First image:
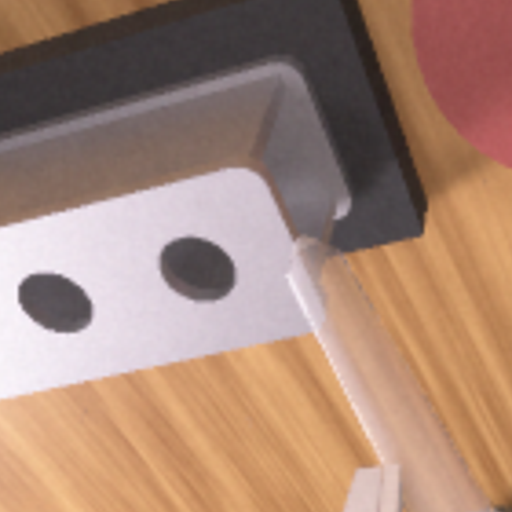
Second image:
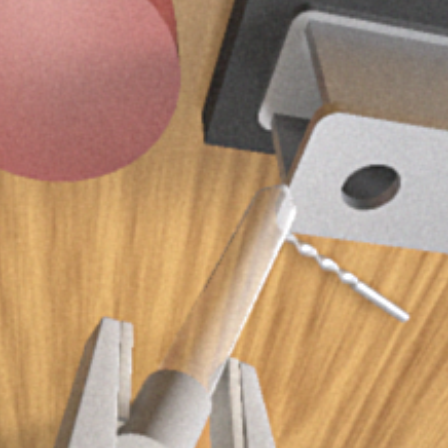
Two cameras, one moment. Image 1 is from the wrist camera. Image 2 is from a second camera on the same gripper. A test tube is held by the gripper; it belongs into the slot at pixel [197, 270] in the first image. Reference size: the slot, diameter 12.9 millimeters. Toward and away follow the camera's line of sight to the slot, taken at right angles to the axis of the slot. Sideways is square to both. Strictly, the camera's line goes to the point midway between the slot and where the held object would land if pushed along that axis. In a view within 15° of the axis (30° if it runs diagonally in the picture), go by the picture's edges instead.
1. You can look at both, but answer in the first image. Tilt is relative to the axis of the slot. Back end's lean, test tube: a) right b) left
a

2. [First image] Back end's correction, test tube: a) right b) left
b

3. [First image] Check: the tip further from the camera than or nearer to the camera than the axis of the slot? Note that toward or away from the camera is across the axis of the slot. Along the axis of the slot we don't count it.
Nearer

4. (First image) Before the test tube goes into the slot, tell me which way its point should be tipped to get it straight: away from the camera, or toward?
Toward
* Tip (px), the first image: [301, 242]
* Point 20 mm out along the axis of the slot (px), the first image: [168, 346]
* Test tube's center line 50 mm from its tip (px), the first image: [413, 445]
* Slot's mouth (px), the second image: [370, 187]
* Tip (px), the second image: [282, 188]
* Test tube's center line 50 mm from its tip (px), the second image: [211, 328]
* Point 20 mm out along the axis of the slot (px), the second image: [389, 255]
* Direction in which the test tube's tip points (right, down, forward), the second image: [0.32, -0.62, 0.71]
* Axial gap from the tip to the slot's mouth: 2.3 mm
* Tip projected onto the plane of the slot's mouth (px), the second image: [281, 181]
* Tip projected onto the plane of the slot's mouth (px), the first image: [304, 234]

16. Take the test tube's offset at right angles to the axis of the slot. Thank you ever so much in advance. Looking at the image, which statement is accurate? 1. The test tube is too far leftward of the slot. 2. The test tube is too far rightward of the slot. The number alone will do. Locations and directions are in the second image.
1

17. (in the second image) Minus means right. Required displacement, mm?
-17.9 mm
